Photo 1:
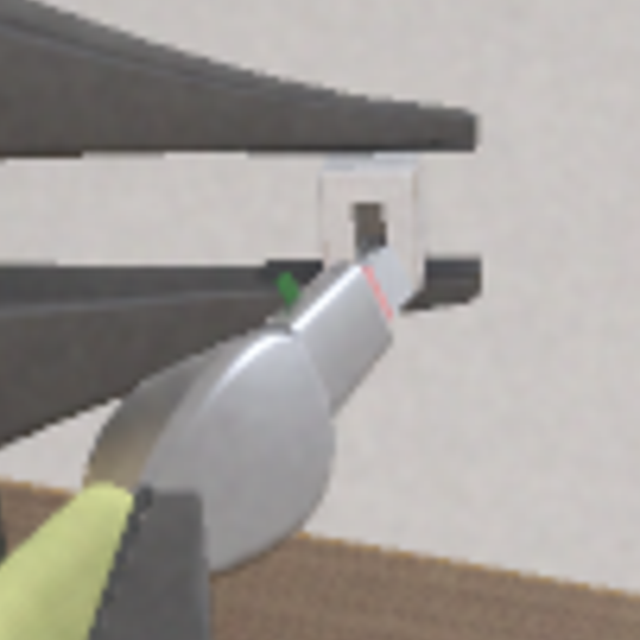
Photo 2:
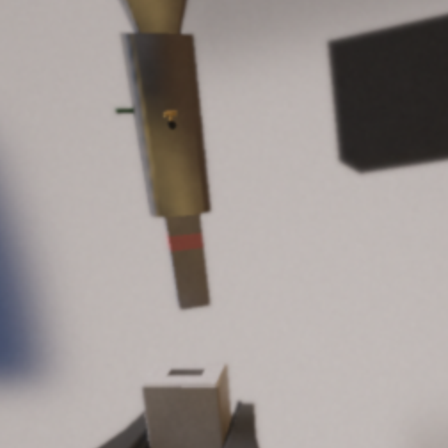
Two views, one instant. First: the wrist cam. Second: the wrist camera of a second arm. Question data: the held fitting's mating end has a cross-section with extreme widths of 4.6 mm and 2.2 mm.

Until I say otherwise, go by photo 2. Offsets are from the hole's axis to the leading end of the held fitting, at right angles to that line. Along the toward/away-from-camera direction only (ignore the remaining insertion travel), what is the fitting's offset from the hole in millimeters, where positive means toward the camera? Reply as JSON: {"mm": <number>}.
{"mm": -1.9}
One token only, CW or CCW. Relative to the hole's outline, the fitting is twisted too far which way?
CCW
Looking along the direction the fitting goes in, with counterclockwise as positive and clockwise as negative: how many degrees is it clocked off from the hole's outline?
24°
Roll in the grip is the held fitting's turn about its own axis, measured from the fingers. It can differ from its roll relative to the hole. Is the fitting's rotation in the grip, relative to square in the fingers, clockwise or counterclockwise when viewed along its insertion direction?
Counterclockwise
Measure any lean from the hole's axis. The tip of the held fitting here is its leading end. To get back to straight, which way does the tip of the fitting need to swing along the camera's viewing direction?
Toward the camera
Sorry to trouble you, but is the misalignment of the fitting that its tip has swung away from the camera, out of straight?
Yes
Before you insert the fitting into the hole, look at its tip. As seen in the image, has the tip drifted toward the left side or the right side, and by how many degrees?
The right side, 2 degrees
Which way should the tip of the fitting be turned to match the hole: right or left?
Left
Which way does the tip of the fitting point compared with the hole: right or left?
Right
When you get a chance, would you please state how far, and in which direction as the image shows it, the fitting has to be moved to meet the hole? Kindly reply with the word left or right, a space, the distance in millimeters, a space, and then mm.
left 2.2 mm
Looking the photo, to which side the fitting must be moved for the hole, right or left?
Left
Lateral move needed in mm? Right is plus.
-2.2 mm
